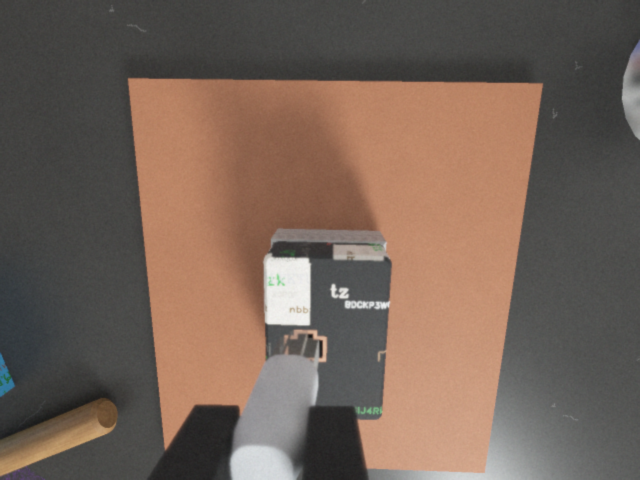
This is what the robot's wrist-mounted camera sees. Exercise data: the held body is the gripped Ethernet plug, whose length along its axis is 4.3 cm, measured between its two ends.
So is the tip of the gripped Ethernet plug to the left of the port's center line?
yes
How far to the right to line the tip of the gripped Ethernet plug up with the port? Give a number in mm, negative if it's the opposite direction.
2.0
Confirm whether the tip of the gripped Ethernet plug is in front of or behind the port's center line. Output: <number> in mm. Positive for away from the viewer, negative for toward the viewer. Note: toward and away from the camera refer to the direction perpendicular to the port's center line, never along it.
-10.5
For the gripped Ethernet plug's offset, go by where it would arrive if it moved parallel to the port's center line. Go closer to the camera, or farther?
Farther.
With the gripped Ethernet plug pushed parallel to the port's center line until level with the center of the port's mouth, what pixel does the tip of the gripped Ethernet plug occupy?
(304, 320)
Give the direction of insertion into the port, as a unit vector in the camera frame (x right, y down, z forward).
[0.03, -0.24, 0.97]
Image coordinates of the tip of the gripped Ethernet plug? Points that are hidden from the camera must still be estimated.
(299, 347)
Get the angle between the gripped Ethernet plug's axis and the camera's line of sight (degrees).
31°
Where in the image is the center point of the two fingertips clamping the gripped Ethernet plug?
(274, 428)
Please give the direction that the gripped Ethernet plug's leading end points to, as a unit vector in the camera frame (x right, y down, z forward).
[0.10, -0.24, 0.97]
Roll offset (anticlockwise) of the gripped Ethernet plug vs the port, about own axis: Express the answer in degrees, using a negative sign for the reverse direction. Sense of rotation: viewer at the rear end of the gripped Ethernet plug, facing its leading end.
2
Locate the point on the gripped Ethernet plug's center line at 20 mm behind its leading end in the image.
(286, 390)
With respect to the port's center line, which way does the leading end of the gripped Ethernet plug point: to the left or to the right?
right
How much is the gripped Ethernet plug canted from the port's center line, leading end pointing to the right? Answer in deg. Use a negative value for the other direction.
4
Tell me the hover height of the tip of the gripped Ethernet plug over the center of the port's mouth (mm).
17.8 mm
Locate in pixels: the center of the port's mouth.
(305, 348)
